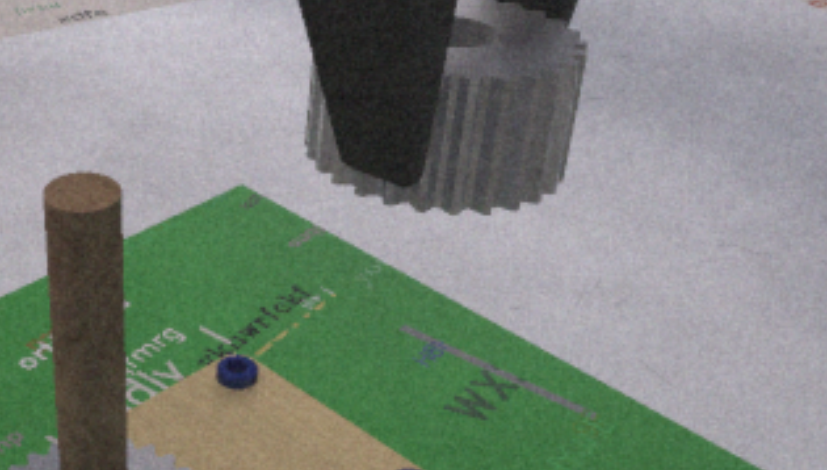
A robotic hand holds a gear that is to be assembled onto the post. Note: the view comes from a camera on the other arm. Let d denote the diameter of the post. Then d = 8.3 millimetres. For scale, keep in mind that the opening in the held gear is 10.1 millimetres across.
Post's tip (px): [82, 191]
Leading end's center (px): [433, 156]
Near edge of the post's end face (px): [77, 212]
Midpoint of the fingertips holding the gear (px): [453, 115]
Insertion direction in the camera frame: [-0.03, 0.84, 0.54]
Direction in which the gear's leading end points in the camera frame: [-0.06, 0.88, 0.47]
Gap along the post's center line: 1 mm
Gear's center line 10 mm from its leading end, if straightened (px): [443, 74]
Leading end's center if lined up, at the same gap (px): [82, 180]
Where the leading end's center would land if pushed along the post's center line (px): [432, 166]
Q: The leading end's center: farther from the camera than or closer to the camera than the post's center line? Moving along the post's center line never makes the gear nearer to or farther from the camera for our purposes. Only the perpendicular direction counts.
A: Farther
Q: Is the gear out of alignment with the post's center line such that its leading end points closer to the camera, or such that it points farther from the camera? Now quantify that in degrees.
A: Closer, 5°
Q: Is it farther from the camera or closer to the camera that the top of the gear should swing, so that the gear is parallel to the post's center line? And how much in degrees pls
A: Closer, 5°
